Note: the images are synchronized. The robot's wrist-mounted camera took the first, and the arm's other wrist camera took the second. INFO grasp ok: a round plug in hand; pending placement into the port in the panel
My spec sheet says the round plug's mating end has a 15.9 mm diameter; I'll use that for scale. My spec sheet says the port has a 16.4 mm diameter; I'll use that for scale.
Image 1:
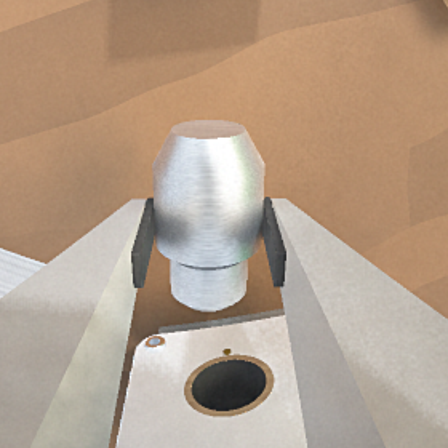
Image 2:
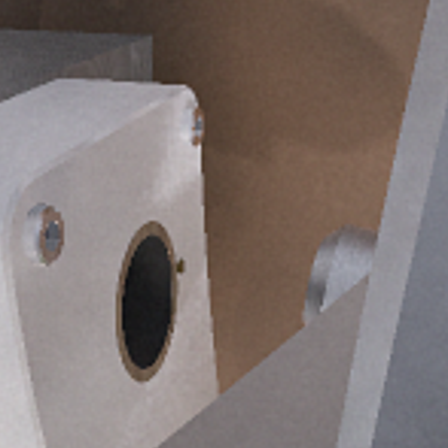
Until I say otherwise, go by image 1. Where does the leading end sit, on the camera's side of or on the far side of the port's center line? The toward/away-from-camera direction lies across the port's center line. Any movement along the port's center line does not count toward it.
Far side
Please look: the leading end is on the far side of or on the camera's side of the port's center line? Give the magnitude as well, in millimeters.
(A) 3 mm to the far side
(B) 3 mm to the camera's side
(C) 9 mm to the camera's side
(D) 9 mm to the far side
D
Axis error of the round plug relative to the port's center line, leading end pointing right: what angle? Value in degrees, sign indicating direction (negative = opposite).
-10
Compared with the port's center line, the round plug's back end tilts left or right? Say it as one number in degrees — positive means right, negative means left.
10
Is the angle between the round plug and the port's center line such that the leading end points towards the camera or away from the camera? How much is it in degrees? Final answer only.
1 deg away
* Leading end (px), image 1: (208, 296)
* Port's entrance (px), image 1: (228, 384)
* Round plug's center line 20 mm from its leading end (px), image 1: (208, 213)
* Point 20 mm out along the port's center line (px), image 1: (212, 315)
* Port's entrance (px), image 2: (148, 301)
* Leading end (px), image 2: (314, 280)
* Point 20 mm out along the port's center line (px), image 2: (309, 319)
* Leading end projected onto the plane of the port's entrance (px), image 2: (173, 266)
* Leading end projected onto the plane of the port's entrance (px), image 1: (223, 358)
